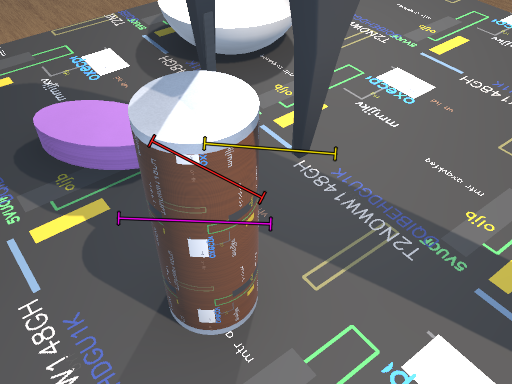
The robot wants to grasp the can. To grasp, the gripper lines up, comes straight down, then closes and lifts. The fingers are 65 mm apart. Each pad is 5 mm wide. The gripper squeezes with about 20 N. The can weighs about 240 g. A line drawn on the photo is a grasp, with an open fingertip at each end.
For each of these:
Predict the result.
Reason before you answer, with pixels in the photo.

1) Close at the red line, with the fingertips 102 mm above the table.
Open fingertips: (151, 140) and (262, 197)
Way in: clear.
The fingers overlap it by 32 mm from their tips.
Width at the pads: 53 mm
Once gripped, the pads press on it head-on.
Weight: about 240 g
Center of mass: (205, 217), 1 mm horizontally from the middle of where it's gripped
The pads can hold that.
Answer: It's held firmly, and lifts cleanly.
